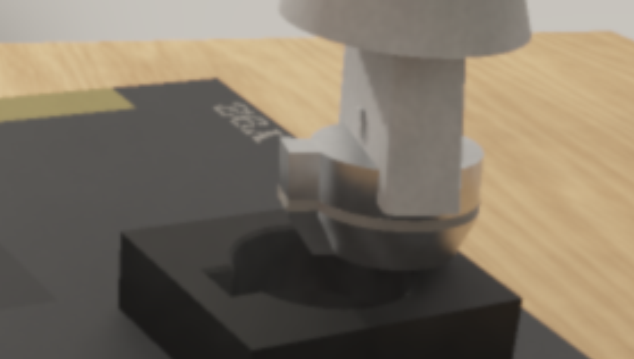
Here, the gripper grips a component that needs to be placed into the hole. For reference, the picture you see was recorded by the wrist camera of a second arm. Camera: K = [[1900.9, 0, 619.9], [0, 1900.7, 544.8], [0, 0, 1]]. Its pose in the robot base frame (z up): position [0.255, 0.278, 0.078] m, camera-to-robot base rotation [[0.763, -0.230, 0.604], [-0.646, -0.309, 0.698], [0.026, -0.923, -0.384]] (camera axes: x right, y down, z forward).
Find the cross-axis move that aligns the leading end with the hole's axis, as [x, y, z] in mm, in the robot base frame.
[-7.0, 0.3, 0.1]
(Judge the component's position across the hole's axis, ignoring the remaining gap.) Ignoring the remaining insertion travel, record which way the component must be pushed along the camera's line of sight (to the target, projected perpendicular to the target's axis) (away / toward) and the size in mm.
Toward, 3.8 mm
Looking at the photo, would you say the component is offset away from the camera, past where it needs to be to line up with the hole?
Yes
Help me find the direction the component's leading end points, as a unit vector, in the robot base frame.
[-0.01, 0.13, -0.99]
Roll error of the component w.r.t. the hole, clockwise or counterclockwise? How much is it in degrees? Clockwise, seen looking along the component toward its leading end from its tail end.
Clockwise, 20°
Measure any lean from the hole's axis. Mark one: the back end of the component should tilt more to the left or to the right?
right
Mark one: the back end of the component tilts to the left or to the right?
left
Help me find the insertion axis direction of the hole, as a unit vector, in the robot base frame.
[0.00, 0.24, -0.97]
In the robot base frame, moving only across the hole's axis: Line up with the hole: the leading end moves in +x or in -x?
-x
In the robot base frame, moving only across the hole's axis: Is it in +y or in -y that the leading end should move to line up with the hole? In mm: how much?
+y, 0.3 mm
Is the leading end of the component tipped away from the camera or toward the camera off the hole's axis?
Toward
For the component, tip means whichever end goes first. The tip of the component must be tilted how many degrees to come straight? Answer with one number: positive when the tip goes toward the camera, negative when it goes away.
-5°
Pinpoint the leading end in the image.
(391, 248)
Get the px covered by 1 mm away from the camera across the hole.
4.9
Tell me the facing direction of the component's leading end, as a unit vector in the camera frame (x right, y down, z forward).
[-0.11, 0.88, 0.47]
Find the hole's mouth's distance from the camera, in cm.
17.4 cm
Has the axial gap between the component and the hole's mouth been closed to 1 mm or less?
Yes
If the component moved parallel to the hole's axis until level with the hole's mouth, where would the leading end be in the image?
(390, 255)
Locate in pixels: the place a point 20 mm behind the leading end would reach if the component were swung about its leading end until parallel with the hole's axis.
(417, 36)
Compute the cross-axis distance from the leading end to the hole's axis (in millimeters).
7.0 mm
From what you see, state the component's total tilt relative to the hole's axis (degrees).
6°
